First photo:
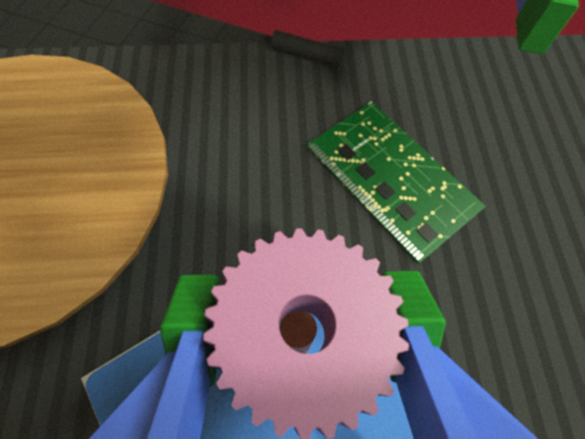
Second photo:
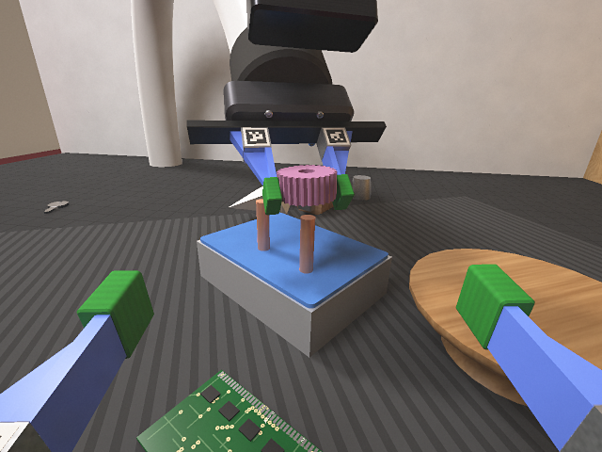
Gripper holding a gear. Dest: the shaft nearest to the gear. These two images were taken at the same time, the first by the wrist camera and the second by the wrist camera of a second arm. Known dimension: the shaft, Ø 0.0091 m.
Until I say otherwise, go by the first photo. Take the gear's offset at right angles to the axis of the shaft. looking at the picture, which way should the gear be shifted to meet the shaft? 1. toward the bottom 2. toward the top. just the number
2
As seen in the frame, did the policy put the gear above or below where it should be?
Below
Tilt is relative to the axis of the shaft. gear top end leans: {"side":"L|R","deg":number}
{"side":"R","deg":3}
